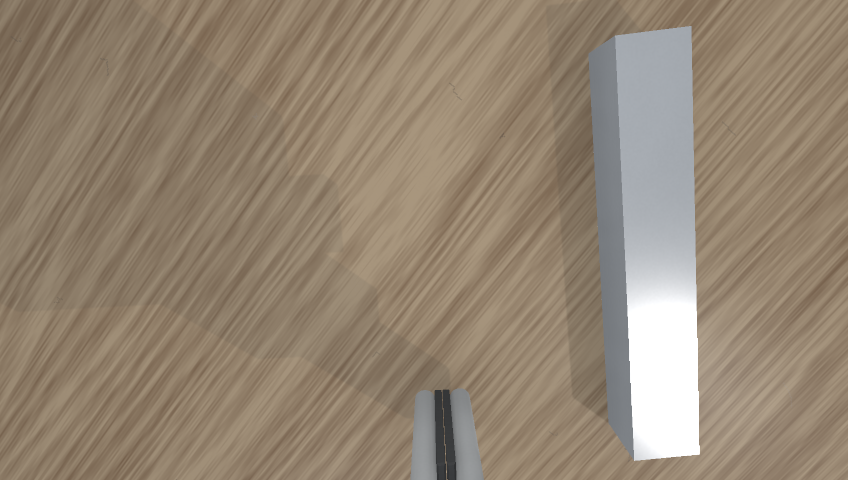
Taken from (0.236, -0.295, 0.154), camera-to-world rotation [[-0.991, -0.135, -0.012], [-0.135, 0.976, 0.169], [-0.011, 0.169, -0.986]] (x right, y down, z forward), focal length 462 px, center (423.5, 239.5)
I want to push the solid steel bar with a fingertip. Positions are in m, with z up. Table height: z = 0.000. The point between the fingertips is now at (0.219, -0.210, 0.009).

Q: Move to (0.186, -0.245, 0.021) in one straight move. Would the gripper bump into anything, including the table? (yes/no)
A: no

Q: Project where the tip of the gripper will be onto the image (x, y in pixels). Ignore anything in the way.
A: (568, 350)

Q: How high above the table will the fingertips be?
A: 0.021 m

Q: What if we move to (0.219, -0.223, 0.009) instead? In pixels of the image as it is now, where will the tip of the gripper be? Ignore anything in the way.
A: (449, 383)
